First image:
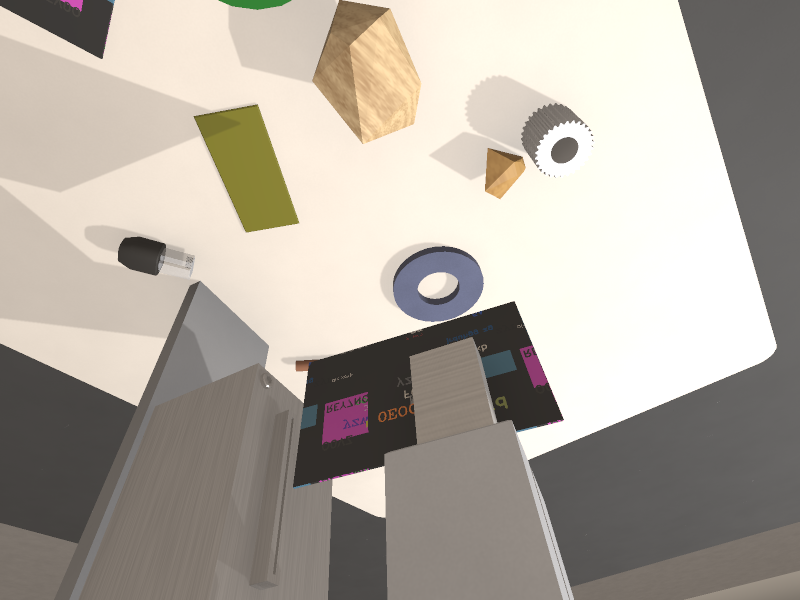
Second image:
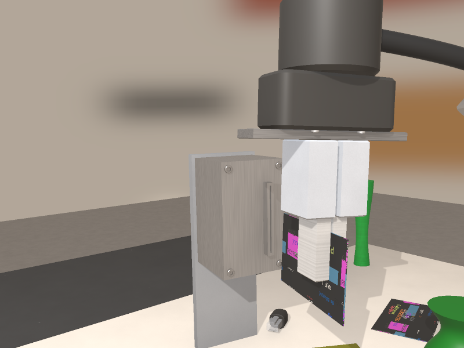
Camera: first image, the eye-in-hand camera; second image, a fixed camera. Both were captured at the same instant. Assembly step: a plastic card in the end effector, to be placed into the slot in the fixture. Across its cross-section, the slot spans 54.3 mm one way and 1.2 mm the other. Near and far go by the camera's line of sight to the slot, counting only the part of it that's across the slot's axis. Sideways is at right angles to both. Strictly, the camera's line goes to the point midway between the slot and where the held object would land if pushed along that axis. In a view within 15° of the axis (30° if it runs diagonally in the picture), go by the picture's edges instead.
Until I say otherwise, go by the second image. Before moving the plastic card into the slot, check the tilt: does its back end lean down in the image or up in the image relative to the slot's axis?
down
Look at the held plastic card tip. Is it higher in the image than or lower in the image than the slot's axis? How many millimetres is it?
lower, 16.4 mm
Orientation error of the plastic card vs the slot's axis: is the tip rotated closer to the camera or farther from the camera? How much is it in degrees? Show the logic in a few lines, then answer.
If it were straight, the plastic card would be seen about 36° from end-on
It's seen about 30° from end-on
Its back end leans 36 - 30 = 6° closer to the camera, so its tip points farther from the camera
Answer: farther, 6°
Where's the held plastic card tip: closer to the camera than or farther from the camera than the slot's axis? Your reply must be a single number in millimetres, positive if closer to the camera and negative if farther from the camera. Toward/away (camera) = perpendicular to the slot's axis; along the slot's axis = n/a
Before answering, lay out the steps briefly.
The second image: tip at (282, 246), slot at (270, 219)
The first image: tip at (302, 417), slot at (284, 485)
Let g be the gap along the axis, d the offset away from the second image's camera, and s the offset downward in the second image
s ≈ 16.4 mm
In the second image it looks 15.8 mm out along the axis: 0.55 g + 0.83 d - 0.04 s = 15.8
In the first image it looks 10.9 mm out along the axis: 0.83 g - 0.3 d + 0.48 s = 10.9
Solving: g = 8.7 mm, d = 14.0 mm
Answer: -14.0
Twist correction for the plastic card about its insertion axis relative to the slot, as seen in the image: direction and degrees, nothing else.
counterclockwise 3°
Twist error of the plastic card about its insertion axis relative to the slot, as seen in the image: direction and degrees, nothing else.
clockwise 3°
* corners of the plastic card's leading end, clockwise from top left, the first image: (308, 365), (309, 366), (294, 484), (292, 483)
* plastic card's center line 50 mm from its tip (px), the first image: (433, 381)
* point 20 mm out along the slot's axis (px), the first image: (335, 468)
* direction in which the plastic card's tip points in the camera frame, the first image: [-0.94, 0.30, 0.16]
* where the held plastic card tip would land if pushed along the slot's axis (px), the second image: (276, 244)
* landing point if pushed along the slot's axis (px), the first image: (282, 425)
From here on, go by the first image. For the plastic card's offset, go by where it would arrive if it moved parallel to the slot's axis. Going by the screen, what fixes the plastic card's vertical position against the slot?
Bring it lower
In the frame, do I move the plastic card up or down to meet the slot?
down
